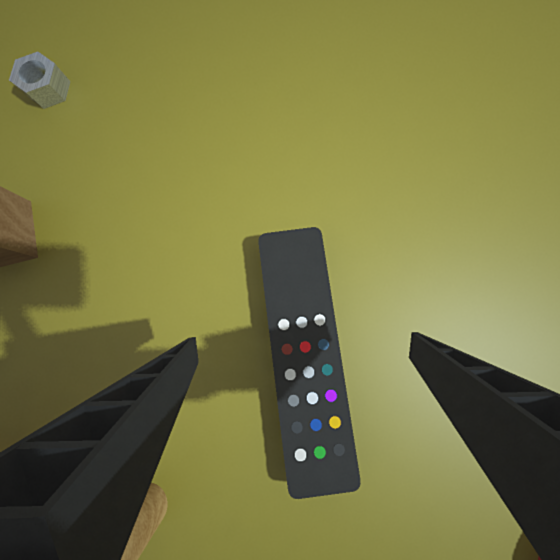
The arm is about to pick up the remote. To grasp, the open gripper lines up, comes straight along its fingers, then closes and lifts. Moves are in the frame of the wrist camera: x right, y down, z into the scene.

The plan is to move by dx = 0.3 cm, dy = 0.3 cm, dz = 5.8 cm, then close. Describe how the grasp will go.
It's held firmly, and lifts cleanly.

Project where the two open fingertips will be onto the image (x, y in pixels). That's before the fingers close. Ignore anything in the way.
(225, 333) and (375, 329)
